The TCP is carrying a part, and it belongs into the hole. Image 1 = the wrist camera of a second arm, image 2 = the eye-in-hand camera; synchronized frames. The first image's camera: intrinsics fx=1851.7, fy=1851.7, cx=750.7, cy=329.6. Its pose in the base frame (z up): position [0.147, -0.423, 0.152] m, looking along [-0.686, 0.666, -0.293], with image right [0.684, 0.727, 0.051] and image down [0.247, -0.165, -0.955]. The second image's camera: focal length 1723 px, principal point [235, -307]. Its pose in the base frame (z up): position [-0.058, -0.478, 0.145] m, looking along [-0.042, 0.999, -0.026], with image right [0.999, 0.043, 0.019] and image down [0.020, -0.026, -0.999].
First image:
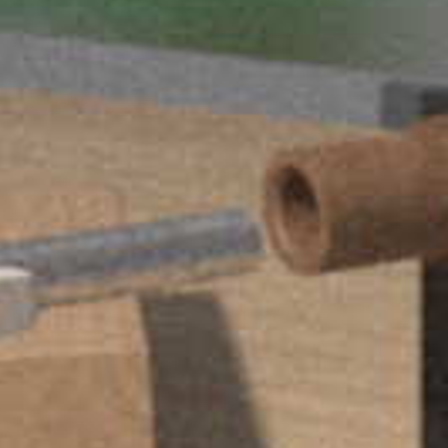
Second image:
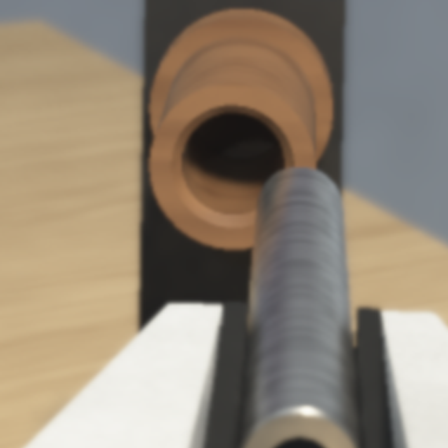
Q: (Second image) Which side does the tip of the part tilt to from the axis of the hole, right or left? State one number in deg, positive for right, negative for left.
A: 0
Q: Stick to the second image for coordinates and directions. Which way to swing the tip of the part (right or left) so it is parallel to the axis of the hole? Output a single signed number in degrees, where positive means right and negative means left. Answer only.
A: 0
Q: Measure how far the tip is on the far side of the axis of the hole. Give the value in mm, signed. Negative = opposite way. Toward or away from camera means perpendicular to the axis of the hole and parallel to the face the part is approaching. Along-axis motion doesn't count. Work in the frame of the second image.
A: 0.3
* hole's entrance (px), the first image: [294, 213]
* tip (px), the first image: [246, 241]
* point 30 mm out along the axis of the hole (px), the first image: [73, 243]
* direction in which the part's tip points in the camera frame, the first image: [0.72, -0.17, 0.67]
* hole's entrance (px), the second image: [232, 166]
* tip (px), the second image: [299, 210]
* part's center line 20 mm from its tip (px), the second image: [299, 288]
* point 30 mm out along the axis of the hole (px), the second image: [217, 271]
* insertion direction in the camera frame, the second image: [0.04, -0.03, 1.00]
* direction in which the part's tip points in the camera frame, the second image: [0.04, -0.03, 1.00]
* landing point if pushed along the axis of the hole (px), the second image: [300, 176]
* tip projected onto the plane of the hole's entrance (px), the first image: [322, 229]
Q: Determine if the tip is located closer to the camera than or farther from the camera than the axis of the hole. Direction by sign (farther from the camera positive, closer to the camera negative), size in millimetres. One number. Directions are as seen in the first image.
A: -6.5
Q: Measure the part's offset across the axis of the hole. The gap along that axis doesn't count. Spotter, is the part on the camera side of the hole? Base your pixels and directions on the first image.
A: Yes
